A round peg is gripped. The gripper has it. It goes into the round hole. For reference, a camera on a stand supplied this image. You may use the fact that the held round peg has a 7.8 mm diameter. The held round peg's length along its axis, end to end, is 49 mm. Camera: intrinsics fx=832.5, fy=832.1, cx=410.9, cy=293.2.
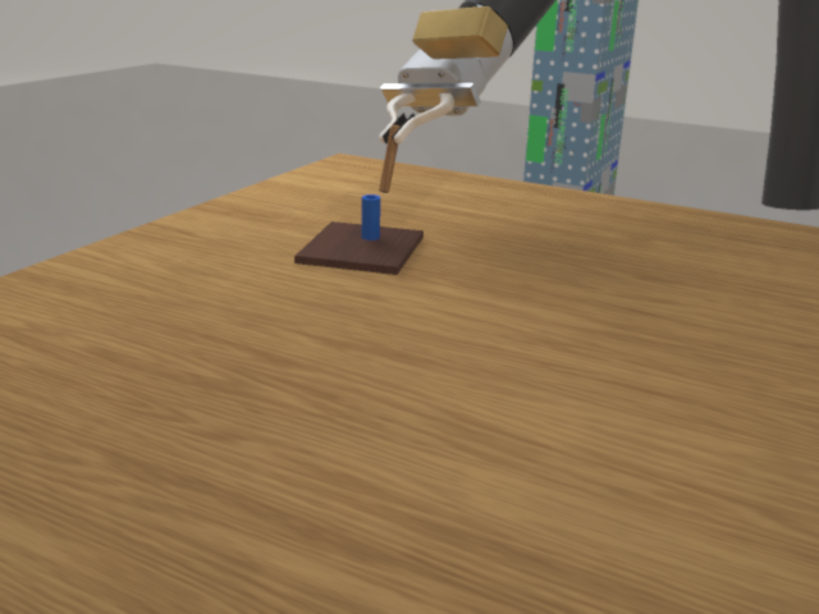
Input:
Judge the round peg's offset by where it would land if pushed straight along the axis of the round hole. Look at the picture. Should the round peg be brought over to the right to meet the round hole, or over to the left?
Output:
left
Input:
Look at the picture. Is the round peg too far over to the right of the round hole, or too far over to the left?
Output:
right
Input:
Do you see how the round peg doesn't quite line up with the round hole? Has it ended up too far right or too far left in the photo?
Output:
It's ended up too far right.
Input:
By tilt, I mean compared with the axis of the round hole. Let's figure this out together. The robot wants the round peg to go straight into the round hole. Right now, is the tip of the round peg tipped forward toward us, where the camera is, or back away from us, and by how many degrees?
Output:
Forward toward us, 17 degrees.
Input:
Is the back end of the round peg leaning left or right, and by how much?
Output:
Right, 10°
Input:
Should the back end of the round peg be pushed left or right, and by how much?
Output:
Left, 10°
